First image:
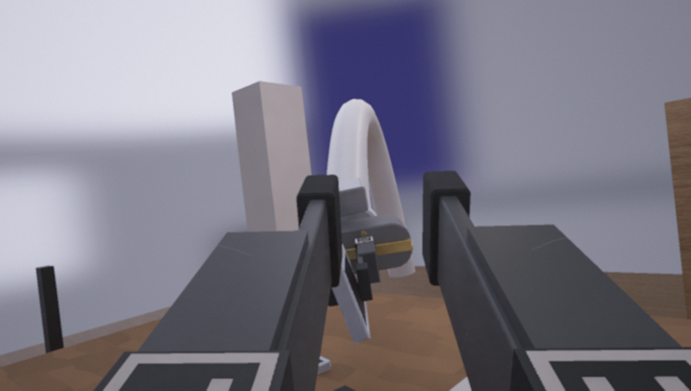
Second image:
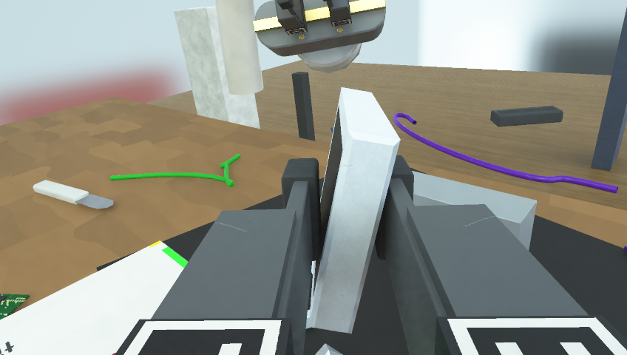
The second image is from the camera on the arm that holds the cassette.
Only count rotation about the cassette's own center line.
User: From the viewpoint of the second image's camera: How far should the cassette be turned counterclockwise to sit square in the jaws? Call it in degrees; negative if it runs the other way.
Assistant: 12
